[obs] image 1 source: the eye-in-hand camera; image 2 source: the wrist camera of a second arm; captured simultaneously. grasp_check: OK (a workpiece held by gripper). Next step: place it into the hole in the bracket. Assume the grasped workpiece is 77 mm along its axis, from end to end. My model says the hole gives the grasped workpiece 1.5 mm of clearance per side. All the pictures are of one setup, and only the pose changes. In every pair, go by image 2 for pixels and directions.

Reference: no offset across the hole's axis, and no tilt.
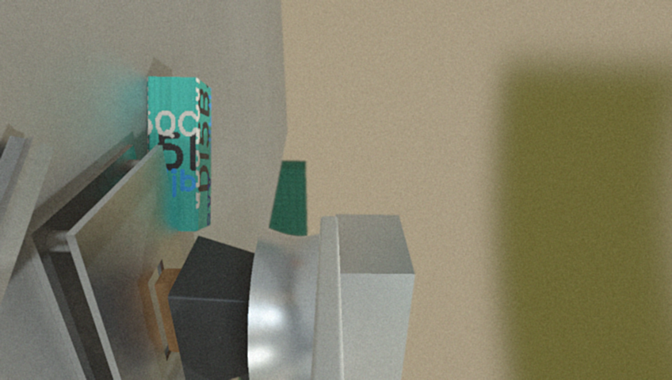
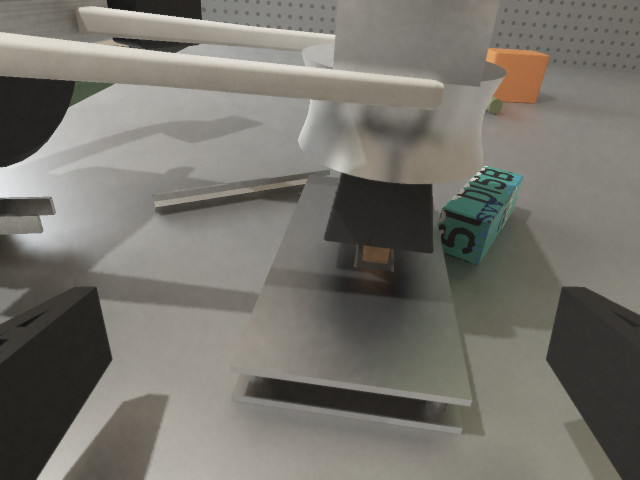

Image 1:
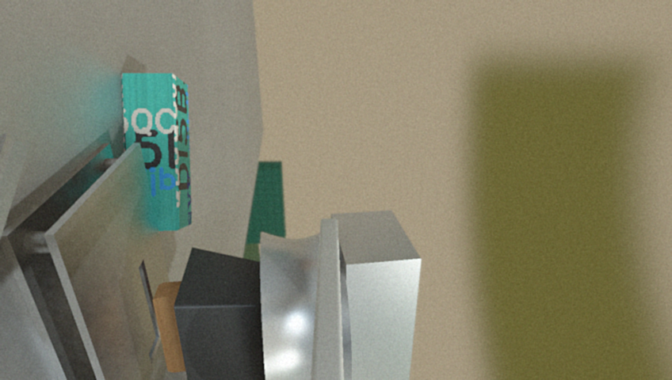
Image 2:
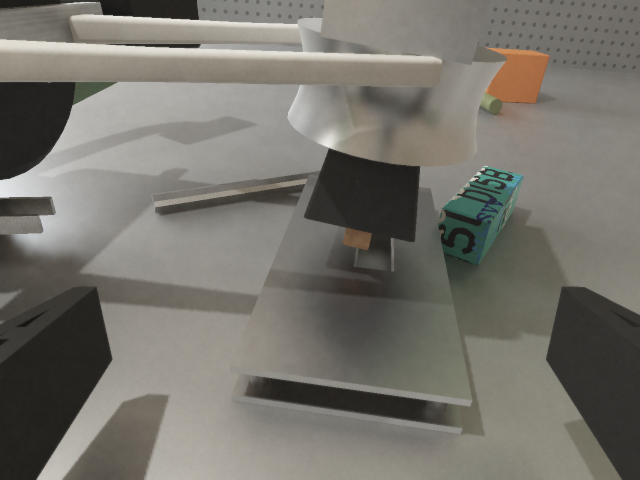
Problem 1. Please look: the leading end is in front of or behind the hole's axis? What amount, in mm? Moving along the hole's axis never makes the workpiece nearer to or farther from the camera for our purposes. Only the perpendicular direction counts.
2.2 mm in front
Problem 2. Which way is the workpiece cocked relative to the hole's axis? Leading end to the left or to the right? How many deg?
4.3° left
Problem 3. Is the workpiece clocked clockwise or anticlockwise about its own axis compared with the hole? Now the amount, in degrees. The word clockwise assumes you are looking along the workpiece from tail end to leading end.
4.0° clockwise
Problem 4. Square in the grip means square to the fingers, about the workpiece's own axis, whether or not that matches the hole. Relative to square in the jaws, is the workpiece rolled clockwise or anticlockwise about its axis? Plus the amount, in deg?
4.0° clockwise
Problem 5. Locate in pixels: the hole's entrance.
(375, 240)
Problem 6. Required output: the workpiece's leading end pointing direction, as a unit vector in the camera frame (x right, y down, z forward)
[-0.15, 0.85, 0.51]
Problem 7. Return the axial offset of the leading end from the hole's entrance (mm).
6.1

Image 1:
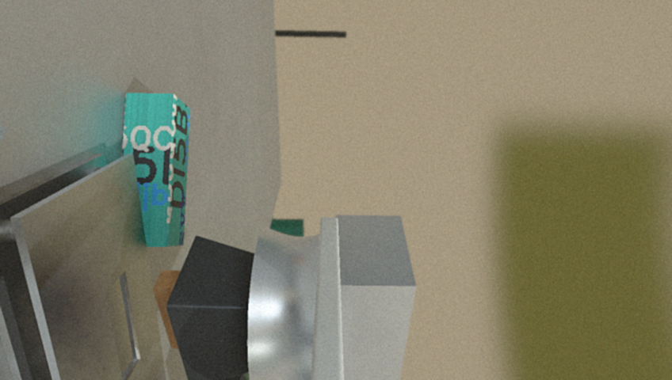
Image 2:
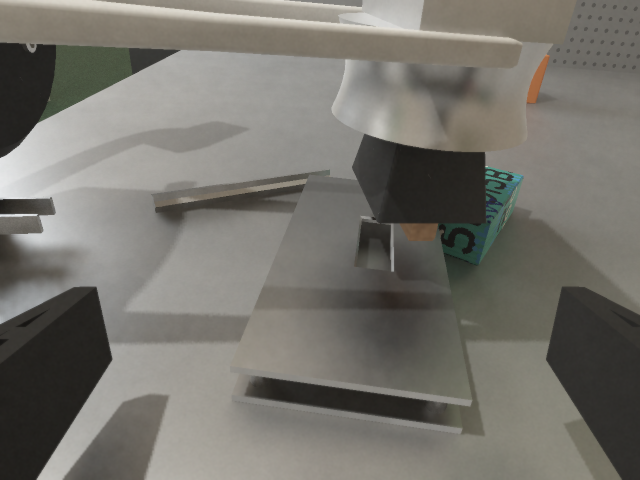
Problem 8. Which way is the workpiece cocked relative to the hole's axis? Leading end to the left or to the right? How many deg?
0.0°
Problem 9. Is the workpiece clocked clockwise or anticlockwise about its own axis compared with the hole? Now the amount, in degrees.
14.2° anticlockwise
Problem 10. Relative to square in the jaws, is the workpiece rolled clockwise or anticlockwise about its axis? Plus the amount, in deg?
5.9° anticlockwise
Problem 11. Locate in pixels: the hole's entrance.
(375, 240)
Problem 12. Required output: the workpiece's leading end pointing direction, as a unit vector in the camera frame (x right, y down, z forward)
[-0.07, 0.86, 0.51]
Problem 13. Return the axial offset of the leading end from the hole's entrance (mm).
9.6
